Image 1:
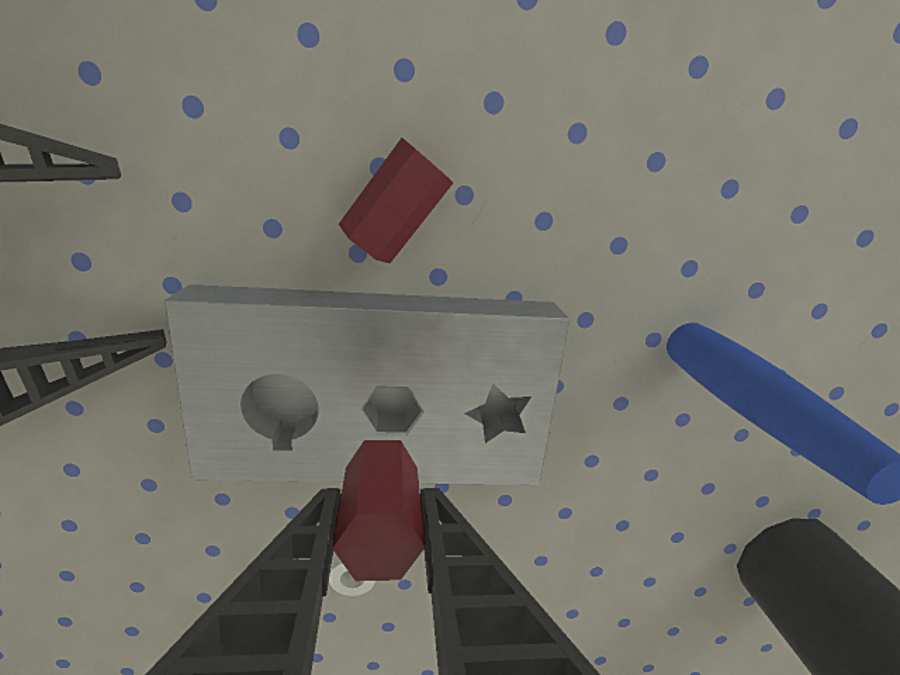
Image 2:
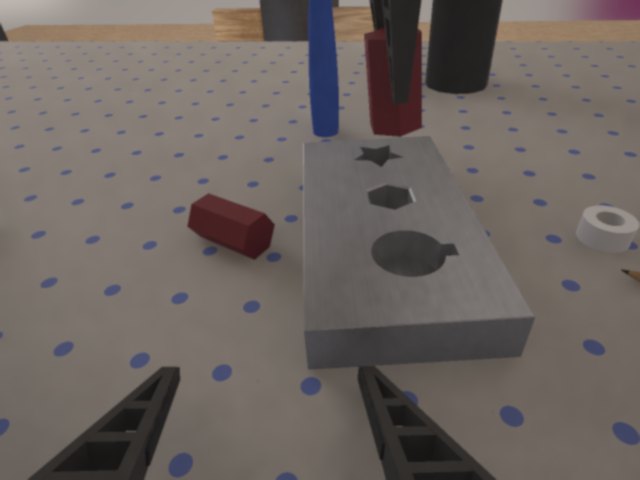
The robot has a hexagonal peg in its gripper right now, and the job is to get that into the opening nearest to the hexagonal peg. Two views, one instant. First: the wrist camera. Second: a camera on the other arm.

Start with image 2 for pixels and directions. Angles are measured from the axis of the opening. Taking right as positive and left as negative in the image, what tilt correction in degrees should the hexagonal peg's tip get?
-5°
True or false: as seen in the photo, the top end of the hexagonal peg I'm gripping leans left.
True
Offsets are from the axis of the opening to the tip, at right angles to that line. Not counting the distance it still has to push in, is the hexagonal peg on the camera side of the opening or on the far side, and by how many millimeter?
On the camera side, 2 mm.
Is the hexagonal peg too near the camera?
Yes
